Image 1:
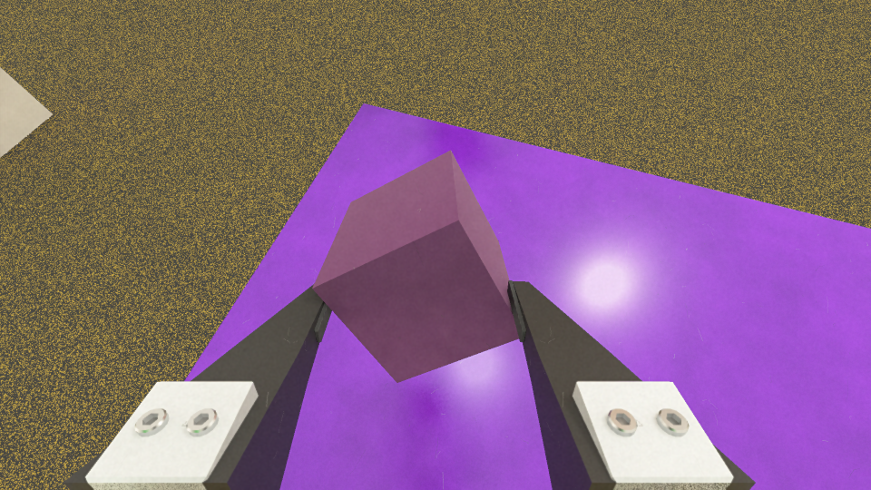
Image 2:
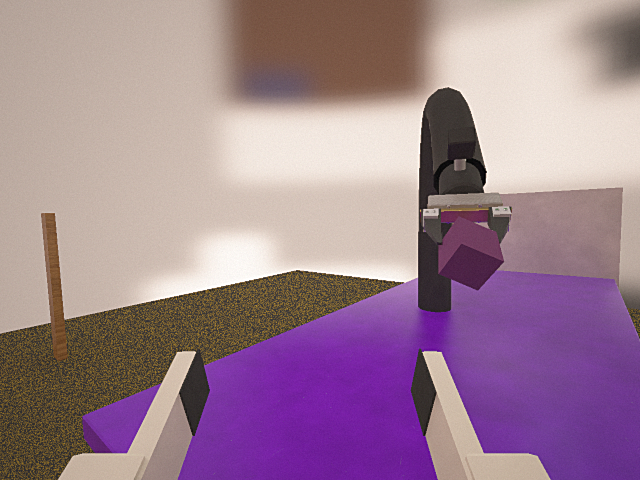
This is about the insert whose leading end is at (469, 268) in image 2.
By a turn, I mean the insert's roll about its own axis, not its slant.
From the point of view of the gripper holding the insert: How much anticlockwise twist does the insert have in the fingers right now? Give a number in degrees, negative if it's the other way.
+28.2
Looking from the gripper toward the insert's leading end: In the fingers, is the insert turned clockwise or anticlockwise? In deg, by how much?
anticlockwise, 28.2°
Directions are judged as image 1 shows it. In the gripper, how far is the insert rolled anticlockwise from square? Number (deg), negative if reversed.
+28.2
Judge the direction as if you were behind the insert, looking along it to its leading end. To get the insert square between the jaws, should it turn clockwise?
yes
